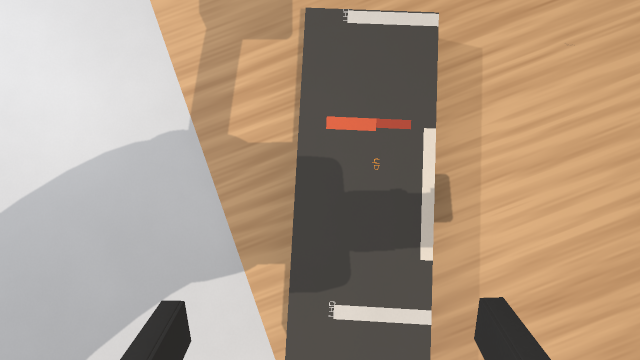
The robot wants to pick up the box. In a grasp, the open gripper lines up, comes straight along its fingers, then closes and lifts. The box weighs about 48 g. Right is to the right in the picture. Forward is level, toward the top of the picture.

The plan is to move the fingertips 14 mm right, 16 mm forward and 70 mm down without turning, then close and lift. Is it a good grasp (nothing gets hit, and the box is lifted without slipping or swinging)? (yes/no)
yes

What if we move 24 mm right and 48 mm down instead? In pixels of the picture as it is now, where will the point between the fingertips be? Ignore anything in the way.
(392, 286)

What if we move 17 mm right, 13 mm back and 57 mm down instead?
(373, 315)
